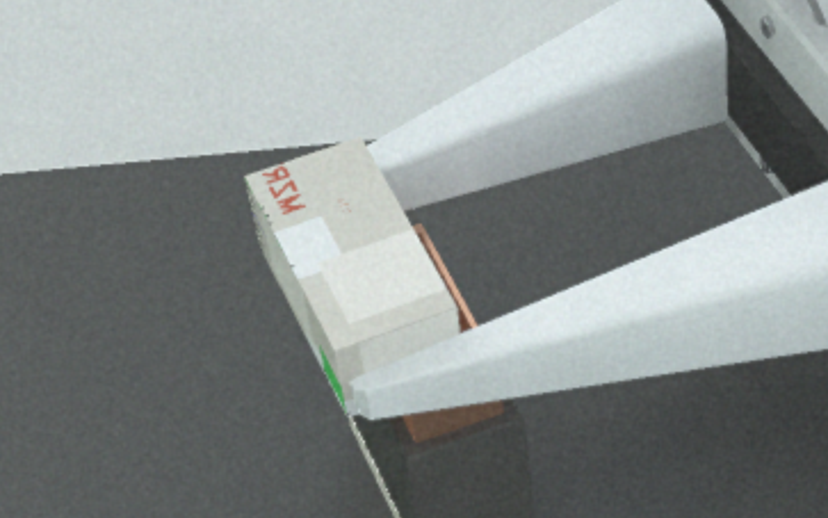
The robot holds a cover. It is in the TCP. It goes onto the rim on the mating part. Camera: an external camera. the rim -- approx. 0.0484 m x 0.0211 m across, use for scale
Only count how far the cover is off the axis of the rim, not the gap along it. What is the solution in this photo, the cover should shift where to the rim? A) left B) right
B
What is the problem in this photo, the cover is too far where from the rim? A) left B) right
A
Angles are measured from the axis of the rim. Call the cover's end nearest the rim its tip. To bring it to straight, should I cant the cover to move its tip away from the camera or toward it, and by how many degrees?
Tip toward the camera, 3°
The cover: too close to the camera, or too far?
Too close
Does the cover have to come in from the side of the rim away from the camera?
No
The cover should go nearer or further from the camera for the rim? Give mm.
Further, 2.6 mm.
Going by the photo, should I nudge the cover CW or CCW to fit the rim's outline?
Nudge it 2° CW.
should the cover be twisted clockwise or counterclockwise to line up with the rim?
clockwise
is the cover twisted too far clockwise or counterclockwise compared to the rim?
counterclockwise
